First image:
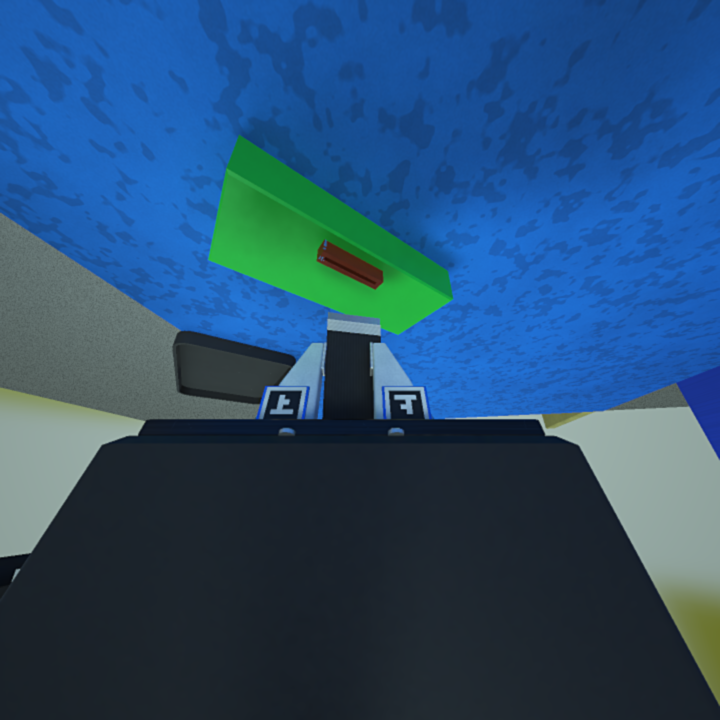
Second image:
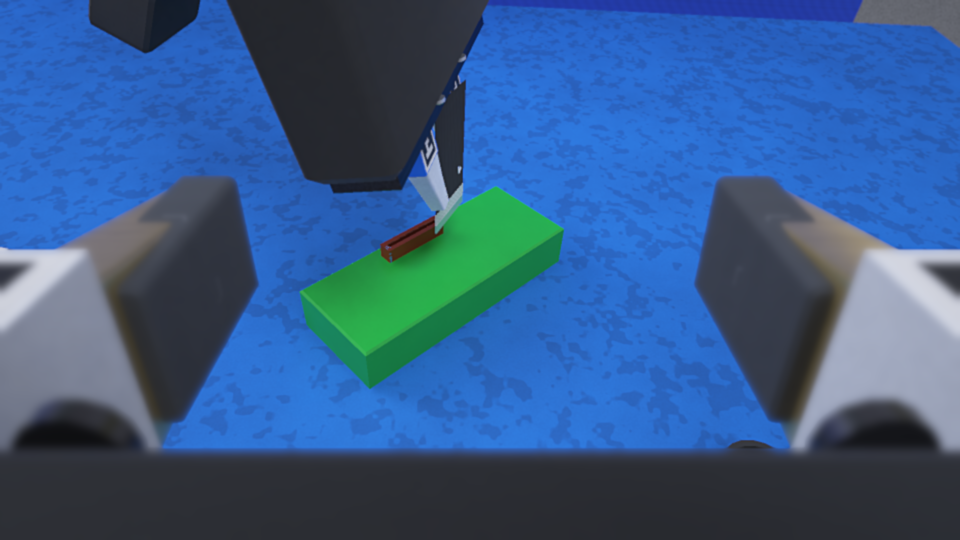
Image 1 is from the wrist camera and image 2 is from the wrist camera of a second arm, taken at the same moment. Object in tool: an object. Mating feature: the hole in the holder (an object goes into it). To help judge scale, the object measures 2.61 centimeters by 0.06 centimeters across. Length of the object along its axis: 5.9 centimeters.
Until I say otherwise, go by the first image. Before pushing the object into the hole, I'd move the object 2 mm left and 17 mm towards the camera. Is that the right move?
No. Turn the object 22.1° clockwise, as seen from its tail end. Then make that move, and push it straight in.
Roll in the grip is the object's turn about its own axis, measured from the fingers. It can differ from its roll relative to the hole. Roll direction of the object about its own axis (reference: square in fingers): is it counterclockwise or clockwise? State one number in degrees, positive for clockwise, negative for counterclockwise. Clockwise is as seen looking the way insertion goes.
12.8
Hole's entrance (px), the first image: x=351, y=272
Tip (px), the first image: x=354, y=315
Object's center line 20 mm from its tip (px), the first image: x=354, y=351
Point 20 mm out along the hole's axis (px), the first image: x=351, y=307
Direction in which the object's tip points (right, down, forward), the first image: [-0.01, -0.90, 0.43]
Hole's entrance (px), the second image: x=412, y=232
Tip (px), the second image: x=449, y=216
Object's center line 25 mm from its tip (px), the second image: x=449, y=169
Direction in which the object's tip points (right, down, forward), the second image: [-0.04, 0.74, 0.67]
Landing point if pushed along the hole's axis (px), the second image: x=448, y=237
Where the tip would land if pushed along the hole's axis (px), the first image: x=354, y=296
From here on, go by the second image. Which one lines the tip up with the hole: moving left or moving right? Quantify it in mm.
16 mm left
